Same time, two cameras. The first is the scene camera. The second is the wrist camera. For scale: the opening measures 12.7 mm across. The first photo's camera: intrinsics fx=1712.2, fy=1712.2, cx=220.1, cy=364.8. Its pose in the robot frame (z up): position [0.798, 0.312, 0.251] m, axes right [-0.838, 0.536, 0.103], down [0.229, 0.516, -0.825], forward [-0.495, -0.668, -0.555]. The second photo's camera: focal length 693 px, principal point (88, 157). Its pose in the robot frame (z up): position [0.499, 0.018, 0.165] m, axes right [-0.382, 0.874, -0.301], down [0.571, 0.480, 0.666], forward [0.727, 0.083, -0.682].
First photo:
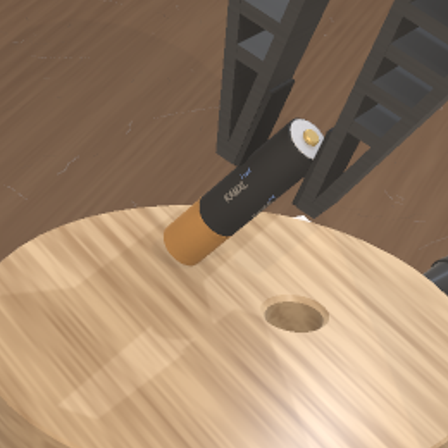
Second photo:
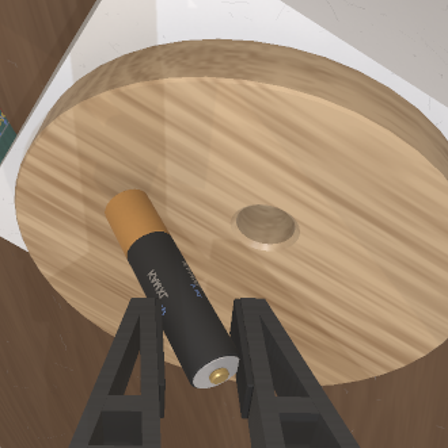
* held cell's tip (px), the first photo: (181, 245)
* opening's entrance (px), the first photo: (294, 313)
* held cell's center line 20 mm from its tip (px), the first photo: (237, 199)
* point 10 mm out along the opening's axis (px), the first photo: (300, 272)
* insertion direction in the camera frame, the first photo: [-0.10, 0.83, 0.56]
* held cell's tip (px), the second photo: (126, 205)
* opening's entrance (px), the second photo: (264, 228)
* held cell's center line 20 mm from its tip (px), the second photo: (162, 272)
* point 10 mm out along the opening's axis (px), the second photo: (258, 263)
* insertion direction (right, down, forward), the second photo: [0.30, -0.67, 0.68]
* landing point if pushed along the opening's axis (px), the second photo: (130, 193)
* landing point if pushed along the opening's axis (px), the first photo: (180, 259)
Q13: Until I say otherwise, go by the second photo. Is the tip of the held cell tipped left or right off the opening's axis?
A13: left
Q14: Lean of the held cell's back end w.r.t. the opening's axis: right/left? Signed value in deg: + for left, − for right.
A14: -36.9
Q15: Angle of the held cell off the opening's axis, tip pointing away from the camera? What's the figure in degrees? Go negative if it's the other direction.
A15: 5.0
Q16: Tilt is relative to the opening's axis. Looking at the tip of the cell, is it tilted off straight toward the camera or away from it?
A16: Away
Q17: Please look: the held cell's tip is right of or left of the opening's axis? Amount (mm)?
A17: 30.5 mm left
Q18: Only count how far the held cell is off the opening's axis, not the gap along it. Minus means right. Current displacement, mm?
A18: 30.5 mm
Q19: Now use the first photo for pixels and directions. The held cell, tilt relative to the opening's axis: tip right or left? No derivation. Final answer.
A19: left
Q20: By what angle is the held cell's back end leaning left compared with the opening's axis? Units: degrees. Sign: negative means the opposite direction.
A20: -32.6
